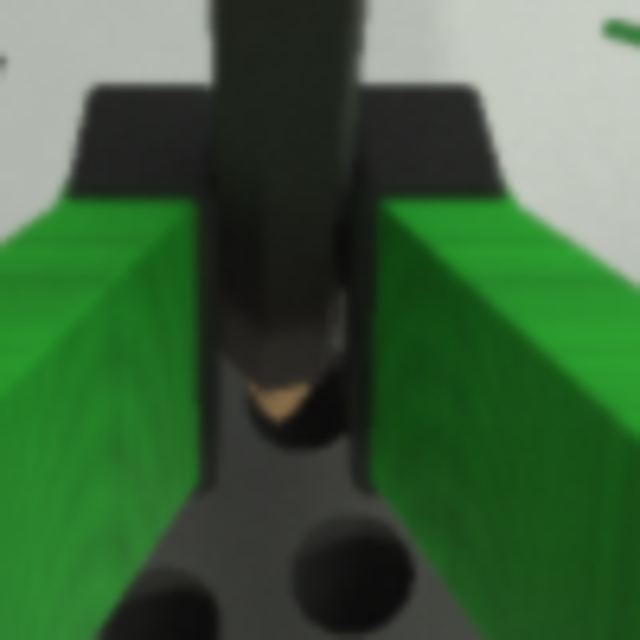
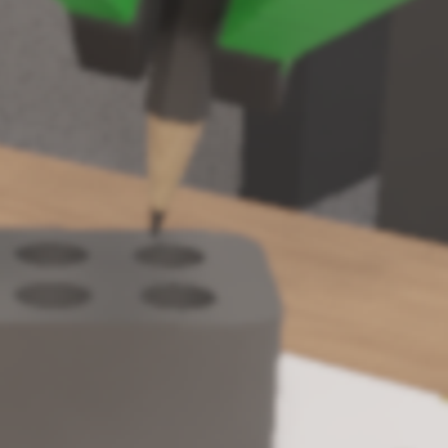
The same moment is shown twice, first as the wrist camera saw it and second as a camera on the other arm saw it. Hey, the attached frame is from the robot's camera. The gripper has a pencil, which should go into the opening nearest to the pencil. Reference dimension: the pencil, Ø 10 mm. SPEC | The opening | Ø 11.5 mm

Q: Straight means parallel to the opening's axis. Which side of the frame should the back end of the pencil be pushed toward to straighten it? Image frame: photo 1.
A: Left
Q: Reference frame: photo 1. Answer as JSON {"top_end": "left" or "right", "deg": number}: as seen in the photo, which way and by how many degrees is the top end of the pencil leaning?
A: {"top_end": "right", "deg": 8}
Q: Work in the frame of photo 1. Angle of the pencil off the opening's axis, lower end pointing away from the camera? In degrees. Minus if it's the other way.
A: 4
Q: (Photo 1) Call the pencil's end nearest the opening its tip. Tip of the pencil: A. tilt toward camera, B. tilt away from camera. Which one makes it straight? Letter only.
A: A
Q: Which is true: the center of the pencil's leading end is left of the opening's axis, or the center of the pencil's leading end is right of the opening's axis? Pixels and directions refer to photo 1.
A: Left
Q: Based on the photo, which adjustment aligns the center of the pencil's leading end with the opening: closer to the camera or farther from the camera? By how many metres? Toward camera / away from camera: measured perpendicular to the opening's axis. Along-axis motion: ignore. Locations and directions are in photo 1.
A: Farther, 0.0034 m
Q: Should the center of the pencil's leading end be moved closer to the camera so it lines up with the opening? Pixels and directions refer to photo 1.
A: No
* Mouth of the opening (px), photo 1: (303, 396)
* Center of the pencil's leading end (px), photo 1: (277, 420)
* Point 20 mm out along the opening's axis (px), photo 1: (274, 308)
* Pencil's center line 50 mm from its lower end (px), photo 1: (284, 175)
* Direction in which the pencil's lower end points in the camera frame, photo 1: [0.00, 0.48, 0.88]
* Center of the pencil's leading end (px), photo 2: (153, 235)
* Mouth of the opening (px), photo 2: (169, 255)
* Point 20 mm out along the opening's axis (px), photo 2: (173, 129)
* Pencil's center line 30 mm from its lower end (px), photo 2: (188, 45)
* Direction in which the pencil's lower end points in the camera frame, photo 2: [-0.20, 0.87, 0.45]
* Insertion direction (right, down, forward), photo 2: [-0.05, 0.91, 0.42]
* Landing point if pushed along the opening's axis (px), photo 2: (152, 263)
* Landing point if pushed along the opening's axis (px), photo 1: (284, 438)
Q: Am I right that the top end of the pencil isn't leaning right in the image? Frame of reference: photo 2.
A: No
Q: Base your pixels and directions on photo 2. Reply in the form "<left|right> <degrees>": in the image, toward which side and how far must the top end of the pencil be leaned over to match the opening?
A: left 8
